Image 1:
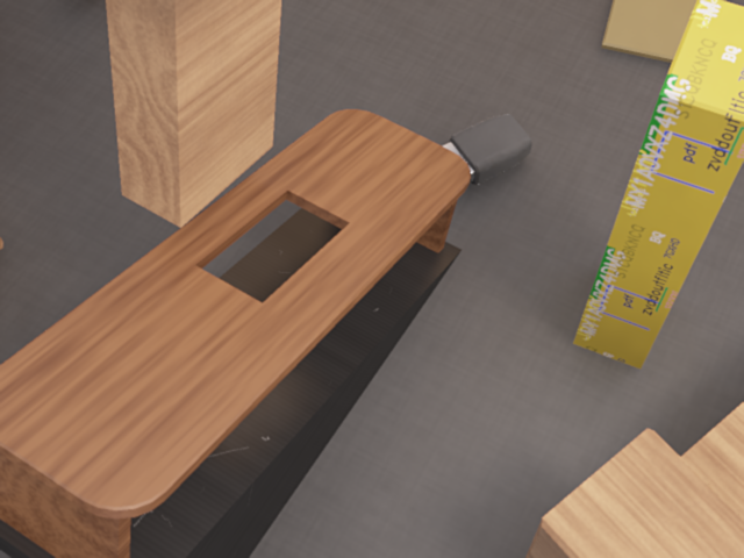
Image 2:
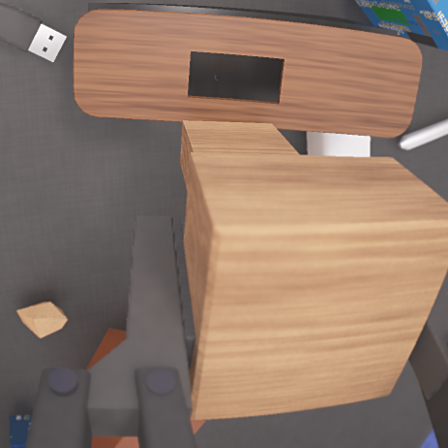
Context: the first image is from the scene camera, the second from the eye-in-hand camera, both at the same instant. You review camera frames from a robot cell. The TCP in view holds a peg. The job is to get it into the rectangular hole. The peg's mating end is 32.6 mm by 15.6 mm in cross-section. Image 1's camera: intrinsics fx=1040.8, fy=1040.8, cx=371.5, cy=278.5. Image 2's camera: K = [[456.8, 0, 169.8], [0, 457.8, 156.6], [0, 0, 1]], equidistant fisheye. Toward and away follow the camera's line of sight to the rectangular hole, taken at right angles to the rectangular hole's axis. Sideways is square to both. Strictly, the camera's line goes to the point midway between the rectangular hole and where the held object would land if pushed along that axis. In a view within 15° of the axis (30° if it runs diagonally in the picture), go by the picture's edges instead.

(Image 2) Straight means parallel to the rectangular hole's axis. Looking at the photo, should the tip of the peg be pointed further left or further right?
It should be pointed further right.

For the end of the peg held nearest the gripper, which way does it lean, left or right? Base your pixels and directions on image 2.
right

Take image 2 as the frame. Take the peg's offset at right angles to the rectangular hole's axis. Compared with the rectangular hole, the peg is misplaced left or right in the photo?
Left

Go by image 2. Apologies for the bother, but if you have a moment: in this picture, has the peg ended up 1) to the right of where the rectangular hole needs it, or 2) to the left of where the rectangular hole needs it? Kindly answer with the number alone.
2

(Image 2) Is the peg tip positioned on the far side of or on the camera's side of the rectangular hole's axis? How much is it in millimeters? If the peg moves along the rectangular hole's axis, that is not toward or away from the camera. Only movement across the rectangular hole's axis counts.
19.9 mm to the far side

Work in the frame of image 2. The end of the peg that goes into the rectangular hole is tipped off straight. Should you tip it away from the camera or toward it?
away

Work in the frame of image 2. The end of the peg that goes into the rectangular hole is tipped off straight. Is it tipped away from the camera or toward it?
toward
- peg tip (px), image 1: (199, 169)
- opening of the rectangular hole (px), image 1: (275, 243)
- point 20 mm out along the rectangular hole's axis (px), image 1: (287, 168)
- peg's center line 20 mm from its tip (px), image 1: (199, 97)
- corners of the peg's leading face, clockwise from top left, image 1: (122, 194), (216, 117), (272, 146), (180, 227)
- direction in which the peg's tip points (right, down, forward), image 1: [-0.12, 0.66, 0.74]
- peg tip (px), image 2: (226, 142)
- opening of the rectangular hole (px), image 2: (236, 77)
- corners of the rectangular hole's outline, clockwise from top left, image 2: (190, 51), (284, 58), (279, 104), (187, 97)
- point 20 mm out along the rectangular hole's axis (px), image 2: (242, 90)
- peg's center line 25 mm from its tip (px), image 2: (241, 170)
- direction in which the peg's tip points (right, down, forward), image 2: [-0.08, -0.38, 0.92]
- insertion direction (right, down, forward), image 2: [0.04, -0.37, 0.93]
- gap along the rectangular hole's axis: 6.6 mm
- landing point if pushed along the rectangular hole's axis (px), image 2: (224, 136)
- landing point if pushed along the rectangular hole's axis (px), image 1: (198, 193)

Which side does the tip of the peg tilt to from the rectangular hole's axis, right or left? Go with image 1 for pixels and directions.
right

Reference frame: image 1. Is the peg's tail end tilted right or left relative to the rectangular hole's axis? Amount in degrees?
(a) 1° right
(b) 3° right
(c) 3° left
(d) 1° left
c
